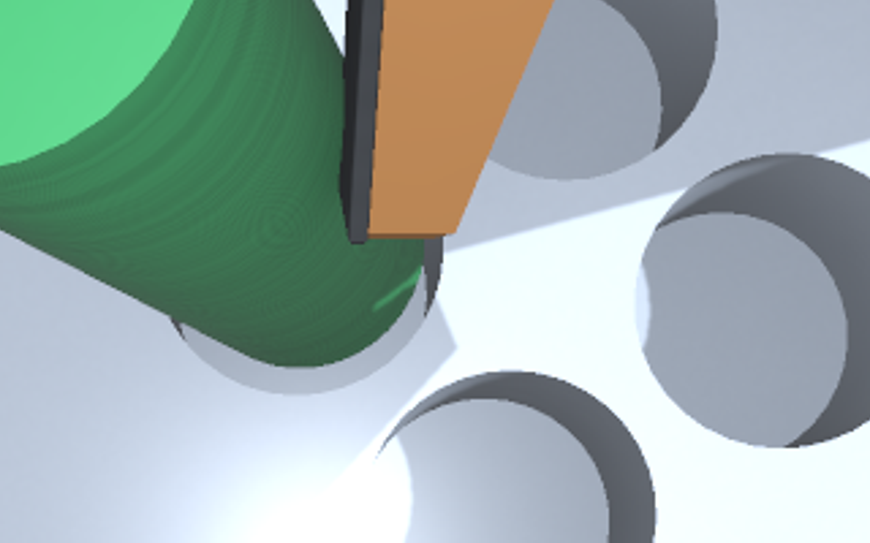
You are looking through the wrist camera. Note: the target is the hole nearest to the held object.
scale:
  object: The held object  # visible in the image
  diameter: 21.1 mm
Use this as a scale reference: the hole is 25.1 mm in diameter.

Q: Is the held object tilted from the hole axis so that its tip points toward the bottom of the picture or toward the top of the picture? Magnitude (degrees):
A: 1.0 degrees up
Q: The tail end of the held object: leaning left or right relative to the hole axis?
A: left
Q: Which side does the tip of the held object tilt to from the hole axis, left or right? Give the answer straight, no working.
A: right
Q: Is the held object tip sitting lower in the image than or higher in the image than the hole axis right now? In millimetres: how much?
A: 0.2 mm higher
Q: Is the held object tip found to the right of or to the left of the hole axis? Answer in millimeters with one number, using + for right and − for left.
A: 0.3
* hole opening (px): (297, 250)
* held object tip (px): (301, 245)
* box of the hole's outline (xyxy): [154, 105, 443, 395]
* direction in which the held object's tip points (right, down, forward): [0.21, -0.05, 0.98]
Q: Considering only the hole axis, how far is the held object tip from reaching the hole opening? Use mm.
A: Hard to tell from nearly end-on: about 0 to 14 mm. A side view would settle it.
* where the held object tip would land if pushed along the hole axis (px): (301, 248)
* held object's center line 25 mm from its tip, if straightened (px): (298, 193)
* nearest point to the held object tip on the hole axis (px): (297, 247)
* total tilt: 7.3 degrees
